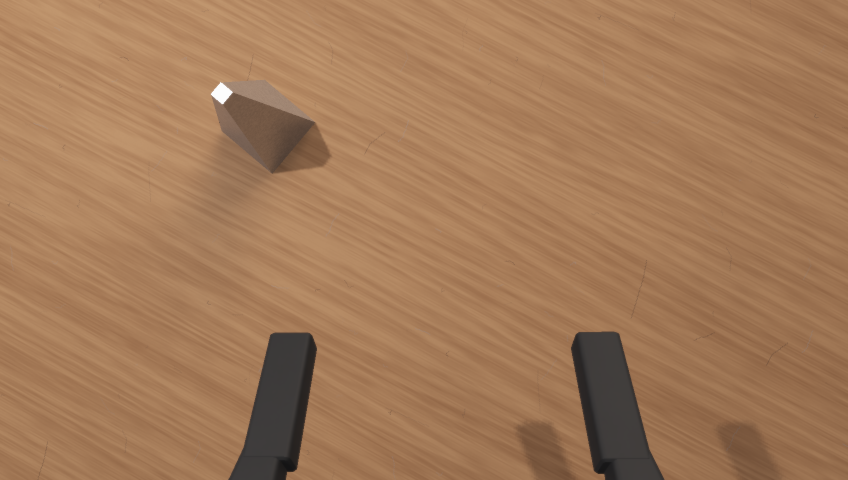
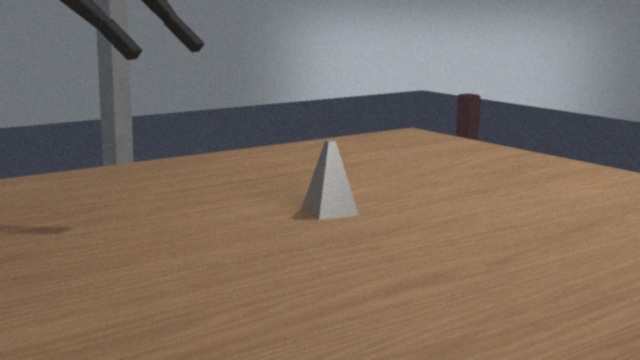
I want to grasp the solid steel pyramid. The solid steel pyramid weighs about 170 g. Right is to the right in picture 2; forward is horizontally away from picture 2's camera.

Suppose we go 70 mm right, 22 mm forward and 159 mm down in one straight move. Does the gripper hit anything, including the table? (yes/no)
yes
